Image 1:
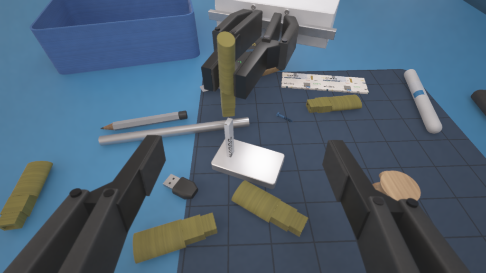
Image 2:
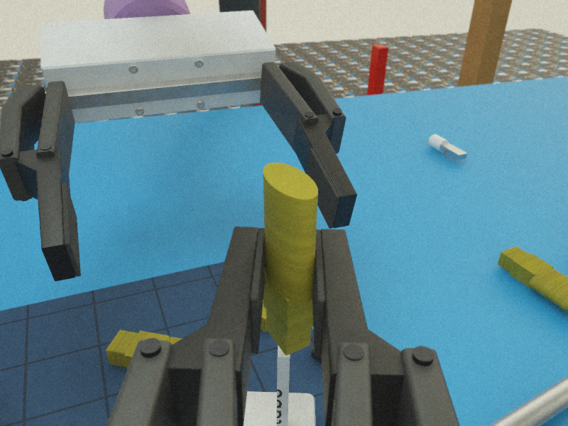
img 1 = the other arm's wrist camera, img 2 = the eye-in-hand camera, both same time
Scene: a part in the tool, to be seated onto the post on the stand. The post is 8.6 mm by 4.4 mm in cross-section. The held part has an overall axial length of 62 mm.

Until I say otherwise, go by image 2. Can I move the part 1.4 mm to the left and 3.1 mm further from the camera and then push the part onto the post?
No. Swing the part's tail end 2° further from the camera, pivoting on its bottom. Roll it 31° clockwise, as seen from its tail end. Then make that move, and push it straight on.
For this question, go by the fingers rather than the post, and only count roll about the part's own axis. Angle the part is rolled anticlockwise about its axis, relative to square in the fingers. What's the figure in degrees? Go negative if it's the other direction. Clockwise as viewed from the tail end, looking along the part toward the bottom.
+31
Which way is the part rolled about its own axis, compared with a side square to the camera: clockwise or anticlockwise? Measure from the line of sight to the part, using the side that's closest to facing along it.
anticlockwise
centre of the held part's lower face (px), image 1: (227, 111)
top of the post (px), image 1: (228, 121)
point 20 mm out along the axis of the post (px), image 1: (227, 103)
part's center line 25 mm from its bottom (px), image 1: (227, 86)
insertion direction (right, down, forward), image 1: [0.01, 0.68, 0.73]
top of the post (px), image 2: (283, 348)
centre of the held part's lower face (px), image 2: (288, 337)
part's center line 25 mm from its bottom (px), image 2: (288, 282)
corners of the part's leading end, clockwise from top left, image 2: (266, 329), (290, 319), (311, 345), (285, 356)
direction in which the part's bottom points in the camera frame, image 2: [0.00, 0.83, 0.56]
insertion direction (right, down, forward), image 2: [-0.02, 0.85, 0.53]
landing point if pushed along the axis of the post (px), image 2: (287, 354)
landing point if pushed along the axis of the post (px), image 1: (228, 118)
